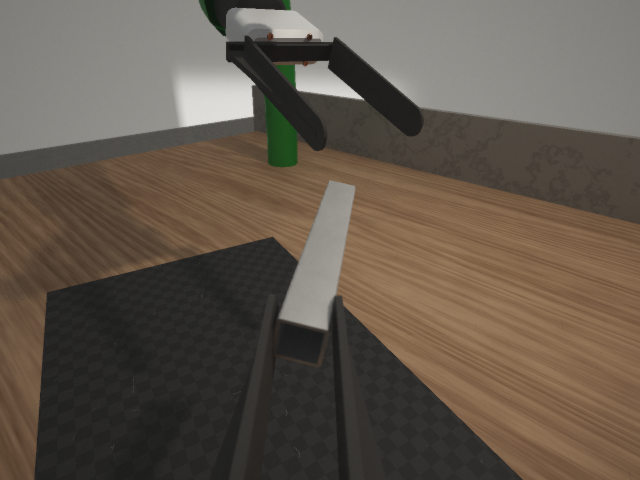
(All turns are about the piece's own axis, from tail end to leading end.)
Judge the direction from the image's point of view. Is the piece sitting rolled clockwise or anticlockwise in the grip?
clockwise
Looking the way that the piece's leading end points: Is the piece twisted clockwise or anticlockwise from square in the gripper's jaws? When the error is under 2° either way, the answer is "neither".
clockwise
